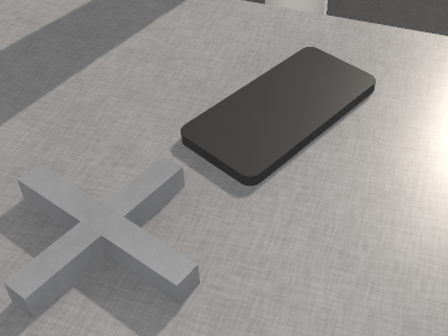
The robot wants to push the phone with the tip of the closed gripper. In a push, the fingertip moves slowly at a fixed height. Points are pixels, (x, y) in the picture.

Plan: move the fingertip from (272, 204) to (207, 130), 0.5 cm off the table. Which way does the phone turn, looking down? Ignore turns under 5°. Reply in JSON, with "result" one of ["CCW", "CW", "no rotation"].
{"result": "CW"}
